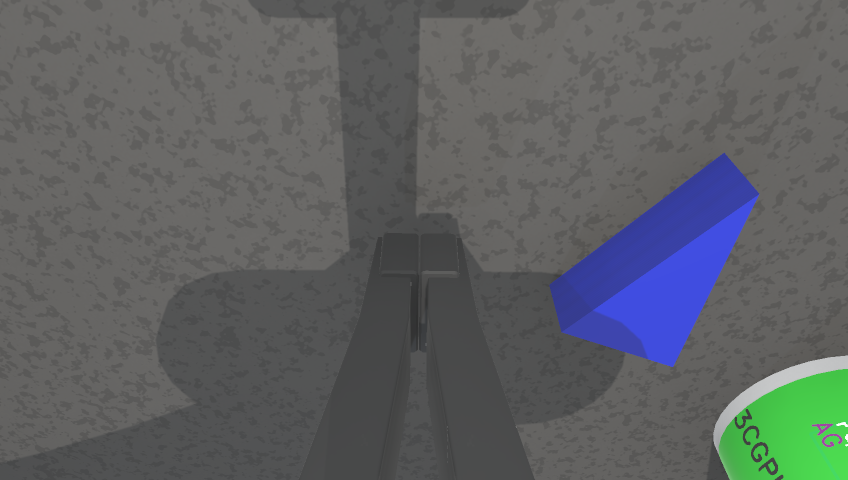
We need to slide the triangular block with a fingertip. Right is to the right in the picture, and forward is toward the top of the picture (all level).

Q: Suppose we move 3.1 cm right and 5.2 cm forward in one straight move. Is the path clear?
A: Yes

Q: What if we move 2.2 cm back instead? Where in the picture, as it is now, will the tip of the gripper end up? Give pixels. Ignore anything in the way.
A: (419, 336)

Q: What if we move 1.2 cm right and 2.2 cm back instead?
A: (462, 335)
